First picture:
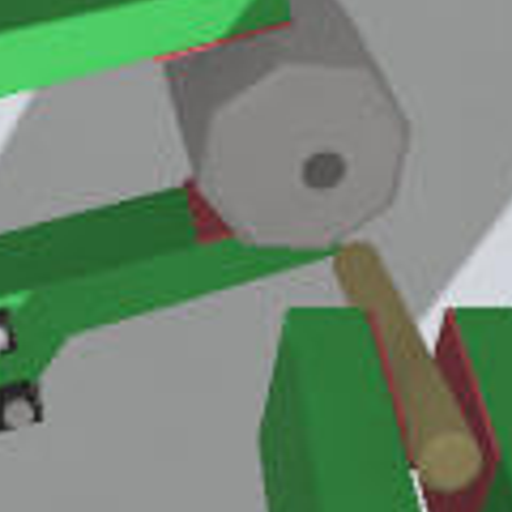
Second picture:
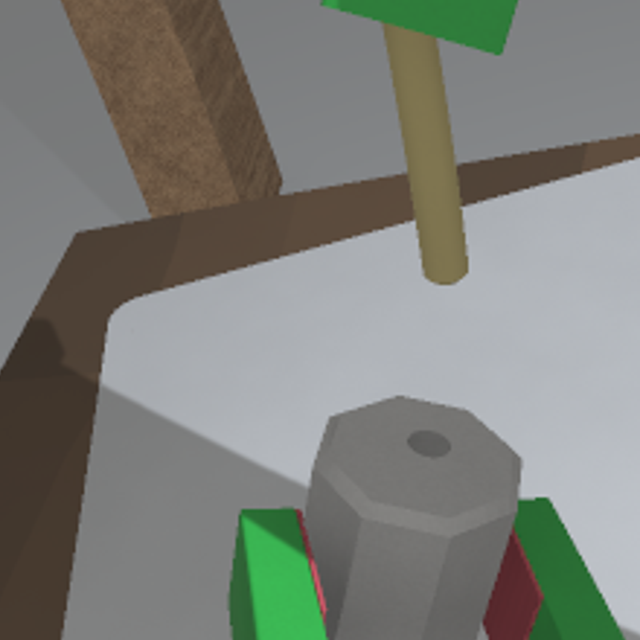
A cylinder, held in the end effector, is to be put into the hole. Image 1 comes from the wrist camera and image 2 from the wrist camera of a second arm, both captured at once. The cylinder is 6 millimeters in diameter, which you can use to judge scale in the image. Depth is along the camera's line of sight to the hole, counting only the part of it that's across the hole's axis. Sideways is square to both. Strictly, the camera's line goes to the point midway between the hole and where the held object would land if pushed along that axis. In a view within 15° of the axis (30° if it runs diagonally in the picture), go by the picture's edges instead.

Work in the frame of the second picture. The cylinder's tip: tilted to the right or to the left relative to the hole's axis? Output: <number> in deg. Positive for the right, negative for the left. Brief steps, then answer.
Tip at [446, 276]
30 mm back along its center line: [414, 61]
If it were straight, that would be at [483, 52]
The difference has a component of 65.1 px to the left
At about 8.56 px/mm, that's 65.1 / 8.56 = 7.6 mm
Its rear end leans asin(7.6 / 30) = 15° that way, so its tip points to the right
So: +15

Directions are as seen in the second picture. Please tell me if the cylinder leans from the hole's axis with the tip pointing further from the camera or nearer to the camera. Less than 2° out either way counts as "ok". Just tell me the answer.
Further

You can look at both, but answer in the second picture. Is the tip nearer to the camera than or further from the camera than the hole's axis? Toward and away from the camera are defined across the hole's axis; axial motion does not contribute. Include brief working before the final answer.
The second picture: tip at [446, 276], hole at [429, 443]
The first picture: tip at [355, 261], hole at [323, 171]
Let g be the gap along the axis, d the offset away from the second picture's camera, and s the offset to the right in the second picture
s ≈ -2.2 mm
In the second picture it looks 21.1 mm out along the axis: 0.81 g + 0.58 d = 21.1
In the first picture it looks -0.7 mm across the axis (right is positive): 0.85 d - 0.53 s = -0.7
Solving: g = 27.6 mm, d = -2.2 mm
So: Nearer

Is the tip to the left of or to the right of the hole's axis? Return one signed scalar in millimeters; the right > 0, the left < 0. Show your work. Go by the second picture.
Tip at [446, 276], hole at [429, 443]
Gap along the axis ≈ 27.7 mm
Pushed straight in, it lands at [412, 449]
Its miss has a component of 15.5 px to the left
Scale that way ≈ 7.03 px/mm
Offset = 15.5 / 7.03 = 2.2 mm
So: -2.2
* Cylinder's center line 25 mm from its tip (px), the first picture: [385, 324]
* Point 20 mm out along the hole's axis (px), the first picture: [355, 245]
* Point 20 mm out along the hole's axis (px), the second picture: [455, 322]
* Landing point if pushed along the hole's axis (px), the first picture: [311, 155]
